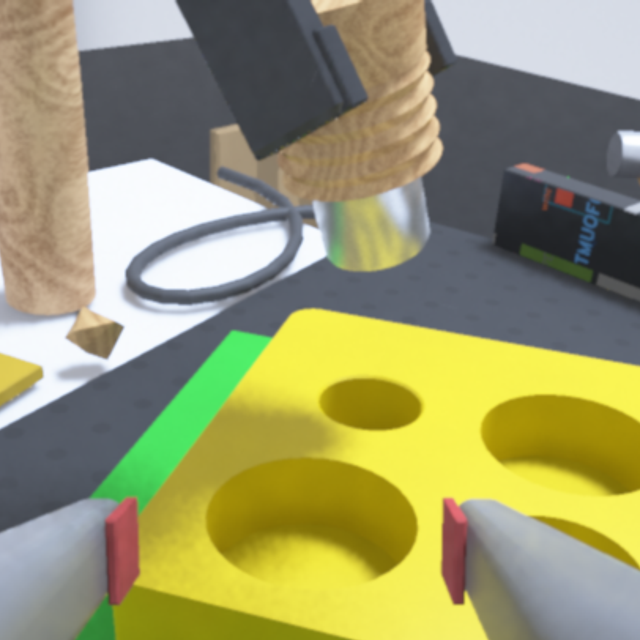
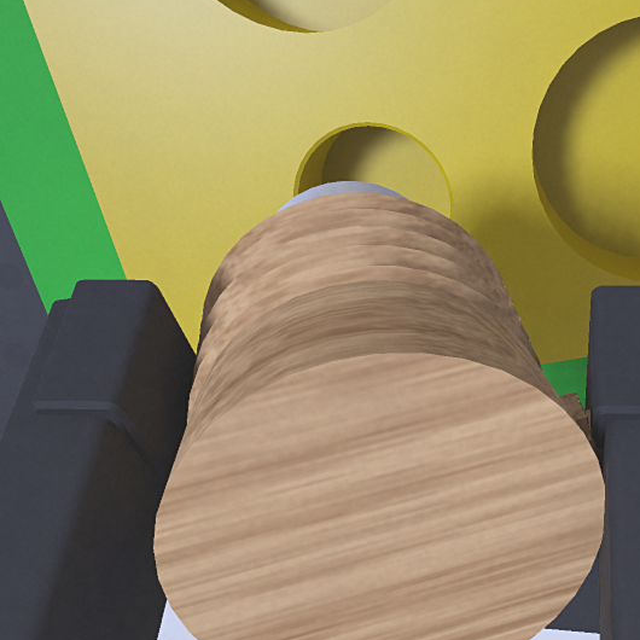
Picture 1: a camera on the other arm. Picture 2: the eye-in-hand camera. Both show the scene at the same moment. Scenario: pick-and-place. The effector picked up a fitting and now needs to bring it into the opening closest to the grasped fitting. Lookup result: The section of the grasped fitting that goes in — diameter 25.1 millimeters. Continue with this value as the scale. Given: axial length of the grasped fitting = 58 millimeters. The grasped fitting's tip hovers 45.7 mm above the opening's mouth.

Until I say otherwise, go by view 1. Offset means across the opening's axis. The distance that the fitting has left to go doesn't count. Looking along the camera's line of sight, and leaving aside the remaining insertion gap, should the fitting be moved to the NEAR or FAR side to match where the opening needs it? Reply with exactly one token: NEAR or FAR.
FAR
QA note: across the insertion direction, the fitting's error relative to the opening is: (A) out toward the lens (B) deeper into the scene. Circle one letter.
A
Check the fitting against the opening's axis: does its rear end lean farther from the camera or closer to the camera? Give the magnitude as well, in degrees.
closer, 8.2 degrees
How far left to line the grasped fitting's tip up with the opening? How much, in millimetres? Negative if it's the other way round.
-2
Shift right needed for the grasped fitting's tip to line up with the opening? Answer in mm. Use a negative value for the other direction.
2
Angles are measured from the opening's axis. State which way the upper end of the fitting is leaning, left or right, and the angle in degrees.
Left, 14.7 degrees
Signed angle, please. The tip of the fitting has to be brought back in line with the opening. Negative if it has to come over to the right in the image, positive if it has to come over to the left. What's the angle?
14.7°
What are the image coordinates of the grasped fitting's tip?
(377, 243)
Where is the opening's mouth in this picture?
(370, 401)
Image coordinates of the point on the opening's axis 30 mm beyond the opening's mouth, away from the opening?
(380, 298)
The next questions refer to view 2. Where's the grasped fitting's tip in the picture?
(353, 267)
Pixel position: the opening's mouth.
(374, 205)
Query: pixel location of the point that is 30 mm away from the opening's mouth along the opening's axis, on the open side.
(342, 240)
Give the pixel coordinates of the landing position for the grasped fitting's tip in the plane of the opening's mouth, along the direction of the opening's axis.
(399, 207)
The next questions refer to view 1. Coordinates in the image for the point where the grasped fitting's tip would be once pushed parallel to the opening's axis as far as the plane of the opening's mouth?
(362, 408)
